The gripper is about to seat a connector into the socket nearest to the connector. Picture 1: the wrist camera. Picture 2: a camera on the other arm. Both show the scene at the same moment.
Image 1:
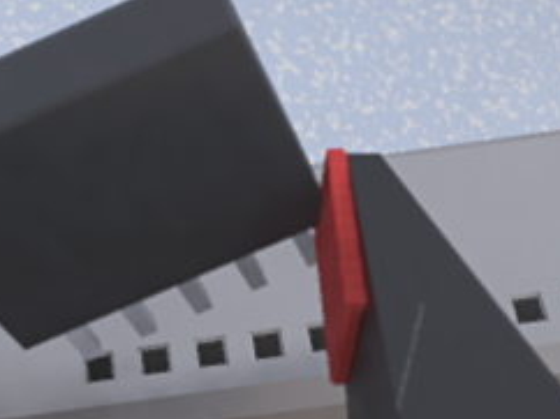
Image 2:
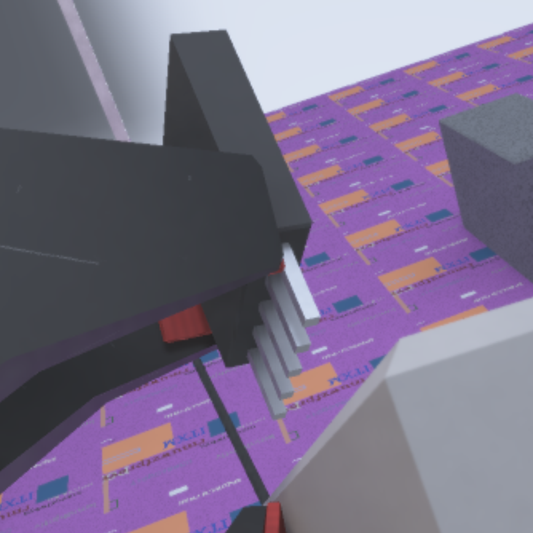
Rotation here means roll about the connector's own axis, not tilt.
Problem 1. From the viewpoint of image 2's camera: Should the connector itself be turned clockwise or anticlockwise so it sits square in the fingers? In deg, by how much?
Anticlockwise, 15°
